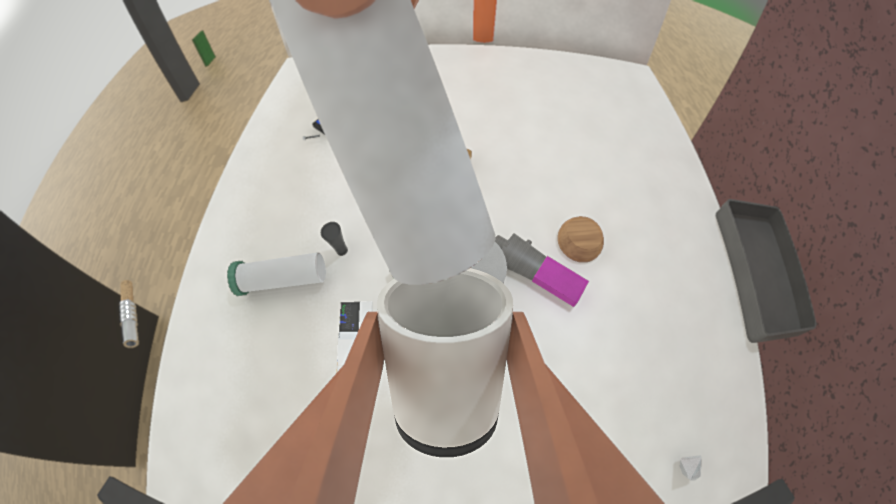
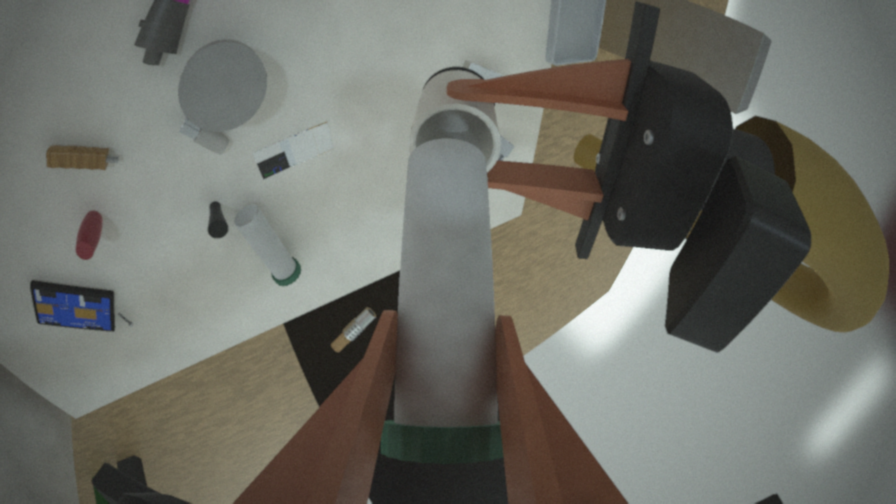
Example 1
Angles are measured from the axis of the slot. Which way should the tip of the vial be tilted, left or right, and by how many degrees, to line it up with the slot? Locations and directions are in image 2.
Right, 3 degrees

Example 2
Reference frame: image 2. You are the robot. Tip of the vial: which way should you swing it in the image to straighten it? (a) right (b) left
a

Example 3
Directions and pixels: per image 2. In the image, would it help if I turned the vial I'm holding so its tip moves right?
Yes

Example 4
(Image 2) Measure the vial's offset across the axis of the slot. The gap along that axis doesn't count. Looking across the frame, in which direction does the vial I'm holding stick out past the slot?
To the left.

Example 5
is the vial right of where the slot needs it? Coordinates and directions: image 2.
no

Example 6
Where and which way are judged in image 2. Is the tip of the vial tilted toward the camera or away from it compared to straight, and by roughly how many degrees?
Toward the camera, 19°

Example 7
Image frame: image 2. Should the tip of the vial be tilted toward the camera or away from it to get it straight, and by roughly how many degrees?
Away from the camera, 19°
